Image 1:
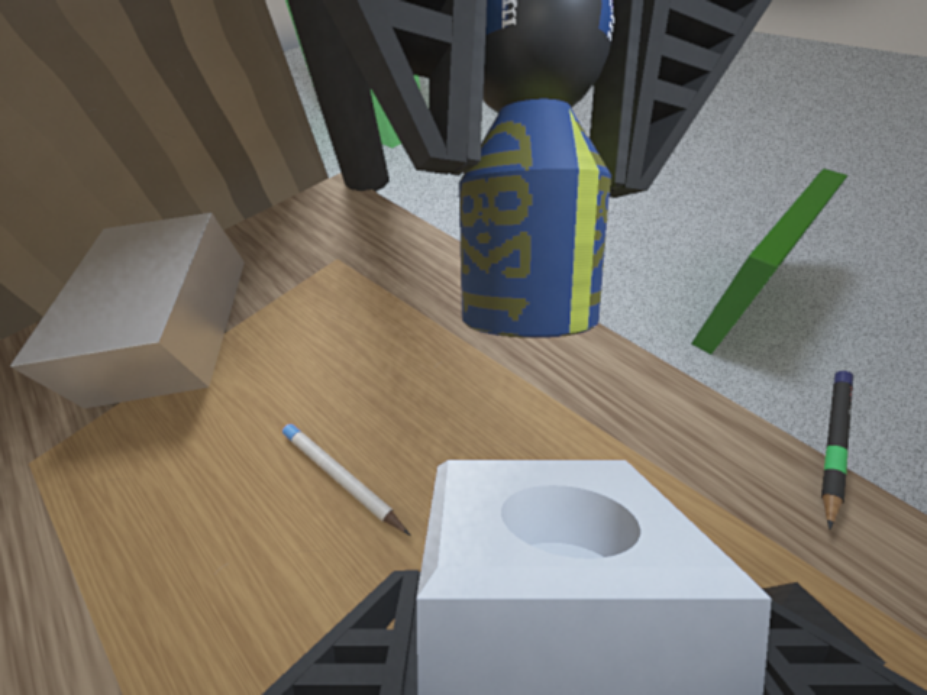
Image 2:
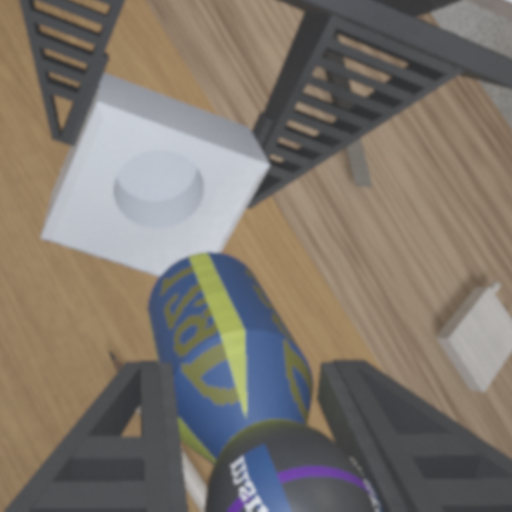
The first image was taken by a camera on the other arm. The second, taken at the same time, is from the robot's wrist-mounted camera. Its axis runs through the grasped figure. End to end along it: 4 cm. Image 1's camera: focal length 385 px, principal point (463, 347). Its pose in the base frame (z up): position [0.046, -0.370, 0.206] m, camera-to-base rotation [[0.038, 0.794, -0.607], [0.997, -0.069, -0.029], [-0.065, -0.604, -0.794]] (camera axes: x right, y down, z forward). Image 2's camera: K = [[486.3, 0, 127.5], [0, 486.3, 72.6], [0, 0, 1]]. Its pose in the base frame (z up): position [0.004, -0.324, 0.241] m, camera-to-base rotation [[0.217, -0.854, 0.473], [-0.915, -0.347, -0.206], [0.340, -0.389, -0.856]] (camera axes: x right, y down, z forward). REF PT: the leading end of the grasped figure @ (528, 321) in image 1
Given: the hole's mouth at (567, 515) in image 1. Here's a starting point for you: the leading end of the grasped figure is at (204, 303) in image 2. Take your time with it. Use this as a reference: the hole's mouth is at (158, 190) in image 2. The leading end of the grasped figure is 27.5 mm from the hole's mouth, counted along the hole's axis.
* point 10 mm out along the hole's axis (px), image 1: (569, 447)
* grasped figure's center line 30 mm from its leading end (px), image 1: (535, 64)
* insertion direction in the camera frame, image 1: [0.00, 0.99, 0.10]
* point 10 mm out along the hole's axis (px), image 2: (162, 220)
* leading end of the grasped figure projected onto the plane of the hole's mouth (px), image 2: (183, 201)
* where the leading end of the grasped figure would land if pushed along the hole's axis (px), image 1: (525, 513)

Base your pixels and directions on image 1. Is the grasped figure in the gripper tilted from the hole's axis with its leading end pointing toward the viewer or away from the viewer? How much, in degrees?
away, 11°

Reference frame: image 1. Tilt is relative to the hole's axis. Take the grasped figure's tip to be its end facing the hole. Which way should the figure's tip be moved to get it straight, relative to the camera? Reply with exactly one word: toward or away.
toward

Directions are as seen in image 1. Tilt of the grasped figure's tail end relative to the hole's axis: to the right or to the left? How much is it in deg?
right, 1°

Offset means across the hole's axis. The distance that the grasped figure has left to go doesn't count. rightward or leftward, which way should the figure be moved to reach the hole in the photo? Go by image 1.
rightward

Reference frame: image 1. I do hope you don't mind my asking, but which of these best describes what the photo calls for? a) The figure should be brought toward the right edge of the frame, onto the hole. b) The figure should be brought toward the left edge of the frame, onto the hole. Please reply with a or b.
a

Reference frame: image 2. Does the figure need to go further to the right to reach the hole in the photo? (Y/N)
N

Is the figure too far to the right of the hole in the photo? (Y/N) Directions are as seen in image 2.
Y

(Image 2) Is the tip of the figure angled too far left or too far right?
Too far left
